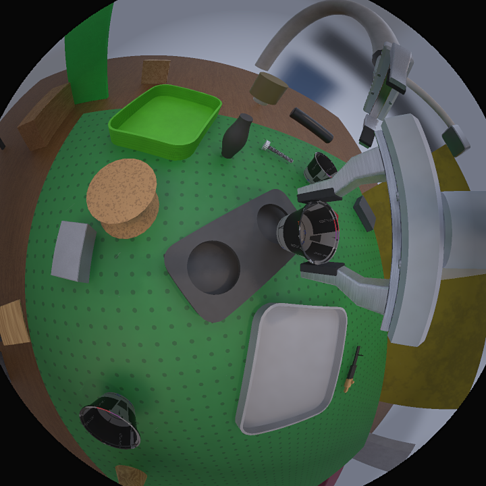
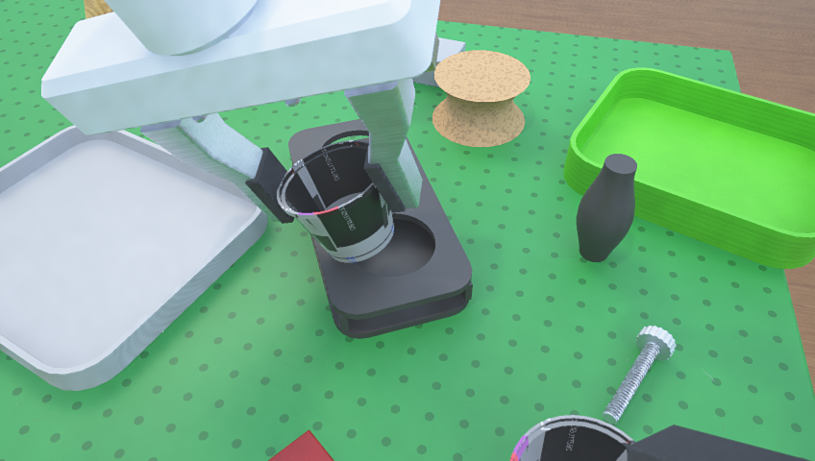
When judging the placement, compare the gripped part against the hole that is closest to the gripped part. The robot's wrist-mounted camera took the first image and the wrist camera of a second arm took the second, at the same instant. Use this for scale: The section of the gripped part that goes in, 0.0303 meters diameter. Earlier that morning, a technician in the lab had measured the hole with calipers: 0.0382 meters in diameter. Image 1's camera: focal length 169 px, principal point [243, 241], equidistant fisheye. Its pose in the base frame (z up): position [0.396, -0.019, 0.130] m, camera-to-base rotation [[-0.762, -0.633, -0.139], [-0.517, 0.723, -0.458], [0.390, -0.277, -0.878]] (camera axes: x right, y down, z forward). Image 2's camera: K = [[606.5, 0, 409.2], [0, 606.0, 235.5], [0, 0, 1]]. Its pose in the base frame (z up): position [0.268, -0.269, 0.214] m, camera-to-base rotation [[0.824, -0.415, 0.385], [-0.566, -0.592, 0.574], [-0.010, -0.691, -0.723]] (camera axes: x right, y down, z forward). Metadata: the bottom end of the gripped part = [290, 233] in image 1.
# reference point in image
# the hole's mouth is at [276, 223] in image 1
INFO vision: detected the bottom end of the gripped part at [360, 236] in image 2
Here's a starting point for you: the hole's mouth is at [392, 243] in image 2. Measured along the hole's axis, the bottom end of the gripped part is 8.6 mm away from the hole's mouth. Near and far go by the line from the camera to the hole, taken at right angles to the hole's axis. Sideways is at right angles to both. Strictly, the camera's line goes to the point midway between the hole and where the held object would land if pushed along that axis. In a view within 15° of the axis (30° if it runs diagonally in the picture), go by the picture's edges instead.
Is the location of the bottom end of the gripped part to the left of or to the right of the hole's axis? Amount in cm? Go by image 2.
1.37 cm left
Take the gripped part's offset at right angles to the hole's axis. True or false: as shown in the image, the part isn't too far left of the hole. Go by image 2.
False
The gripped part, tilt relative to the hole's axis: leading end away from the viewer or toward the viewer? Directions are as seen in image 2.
toward
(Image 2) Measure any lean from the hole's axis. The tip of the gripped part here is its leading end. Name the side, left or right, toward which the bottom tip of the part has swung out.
right
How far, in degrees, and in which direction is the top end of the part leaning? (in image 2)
16° to the left
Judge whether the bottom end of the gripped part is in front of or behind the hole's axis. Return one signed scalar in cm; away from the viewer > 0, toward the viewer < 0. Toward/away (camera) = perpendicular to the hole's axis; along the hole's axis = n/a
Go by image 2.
-0.27
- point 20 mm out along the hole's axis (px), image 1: [289, 214]
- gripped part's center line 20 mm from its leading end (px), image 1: [307, 232]
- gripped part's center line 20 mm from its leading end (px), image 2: [343, 202]
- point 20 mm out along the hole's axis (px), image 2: [391, 210]
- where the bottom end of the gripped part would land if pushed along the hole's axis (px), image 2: [361, 250]
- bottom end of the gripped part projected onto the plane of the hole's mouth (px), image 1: [284, 236]
